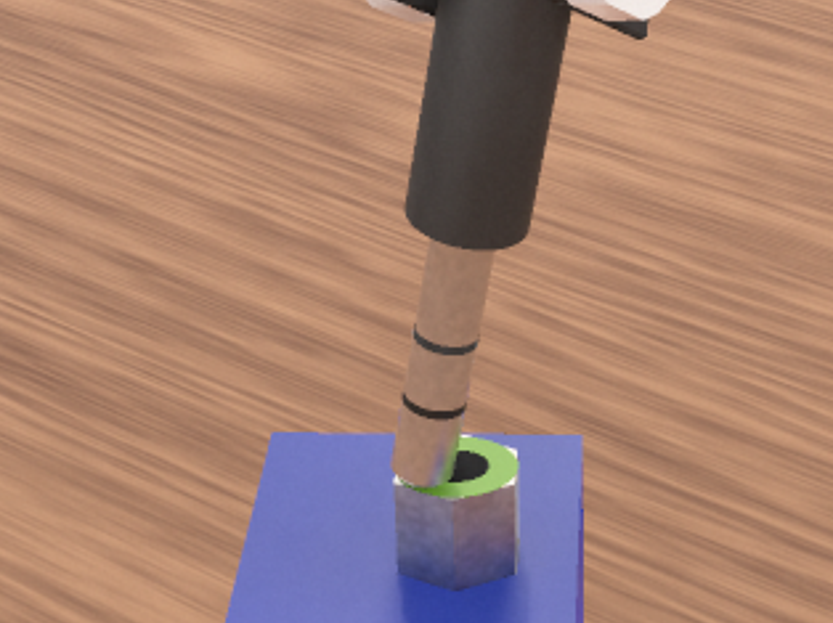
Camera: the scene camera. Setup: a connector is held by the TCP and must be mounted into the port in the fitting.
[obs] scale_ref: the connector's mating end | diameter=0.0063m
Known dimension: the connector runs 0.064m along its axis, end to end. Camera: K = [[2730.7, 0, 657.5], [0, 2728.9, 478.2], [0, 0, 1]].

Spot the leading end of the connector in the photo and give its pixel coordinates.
(420, 475)
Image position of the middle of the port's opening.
(456, 466)
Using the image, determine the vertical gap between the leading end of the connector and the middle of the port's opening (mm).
0.6
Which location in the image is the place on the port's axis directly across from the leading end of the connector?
(456, 461)
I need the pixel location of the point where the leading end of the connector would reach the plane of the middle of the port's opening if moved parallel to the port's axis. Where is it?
(420, 480)
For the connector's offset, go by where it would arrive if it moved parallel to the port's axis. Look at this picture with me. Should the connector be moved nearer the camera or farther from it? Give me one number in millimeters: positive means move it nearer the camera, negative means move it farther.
-2.6 mm
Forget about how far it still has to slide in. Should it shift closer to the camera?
No
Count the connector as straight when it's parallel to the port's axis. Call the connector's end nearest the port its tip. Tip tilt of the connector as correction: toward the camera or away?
As correction, the tip should be tilted 6° toward the camera.
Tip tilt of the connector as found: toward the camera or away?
As found, the tip is tilted 6° away from the camera.
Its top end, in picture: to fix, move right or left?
left
